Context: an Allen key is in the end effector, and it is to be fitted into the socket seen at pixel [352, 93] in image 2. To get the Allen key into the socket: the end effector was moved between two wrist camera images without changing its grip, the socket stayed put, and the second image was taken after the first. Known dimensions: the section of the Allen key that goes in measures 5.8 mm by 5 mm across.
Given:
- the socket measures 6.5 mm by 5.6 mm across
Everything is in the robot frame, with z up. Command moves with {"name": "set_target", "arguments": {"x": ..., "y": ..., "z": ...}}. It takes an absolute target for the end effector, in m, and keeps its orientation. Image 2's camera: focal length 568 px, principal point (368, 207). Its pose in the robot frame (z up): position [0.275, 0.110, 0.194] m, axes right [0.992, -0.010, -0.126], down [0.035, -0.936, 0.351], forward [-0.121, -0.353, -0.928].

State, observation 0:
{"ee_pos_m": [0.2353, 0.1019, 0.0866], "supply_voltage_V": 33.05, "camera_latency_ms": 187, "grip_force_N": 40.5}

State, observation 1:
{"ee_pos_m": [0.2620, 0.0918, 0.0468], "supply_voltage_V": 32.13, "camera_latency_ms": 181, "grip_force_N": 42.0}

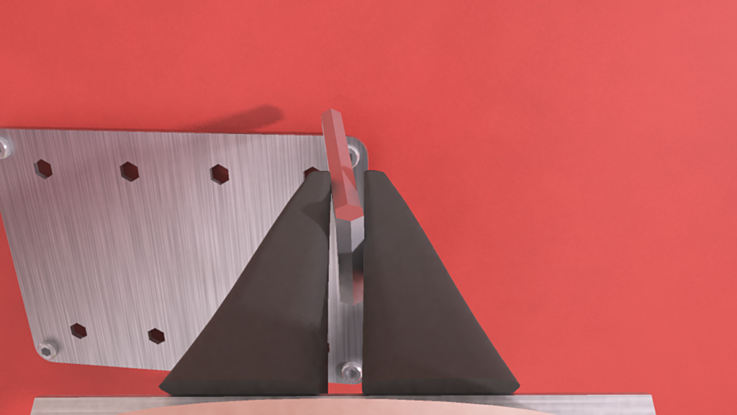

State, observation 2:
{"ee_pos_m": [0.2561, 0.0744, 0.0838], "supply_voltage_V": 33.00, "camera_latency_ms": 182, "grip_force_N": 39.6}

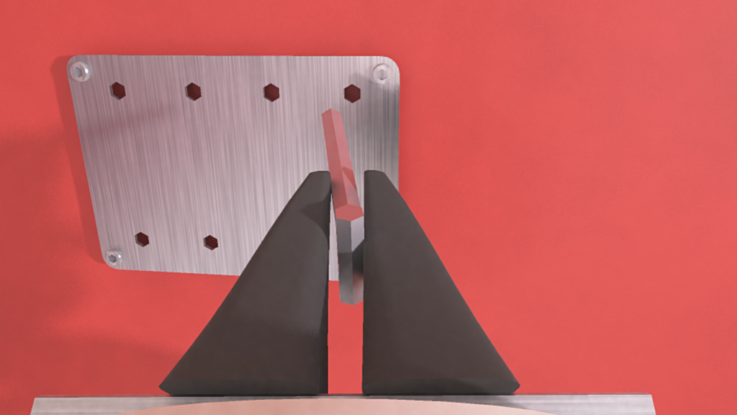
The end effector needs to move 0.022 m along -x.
{"name": "set_target", "arguments": {"x": 0.2341, "y": 0.0744, "z": 0.0838}}

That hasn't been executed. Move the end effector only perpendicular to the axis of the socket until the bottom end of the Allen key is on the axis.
{"name": "set_target", "arguments": {"x": 0.2549, "y": 0.0735, "z": 0.0838}}

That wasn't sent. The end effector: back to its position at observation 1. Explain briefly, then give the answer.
Now at [0.2561, 0.0744, 0.0838]
Move by [0.0059, 0.0174, -0.0370]
x: 0.2561 + 0.0059 = 0.2620
y: 0.0744 + 0.0174 = 0.0918
z: 0.0838 - 0.0370 = 0.0468
Answer: {"name": "set_target", "arguments": {"x": 0.2620, "y": 0.0918, "z": 0.0468}}
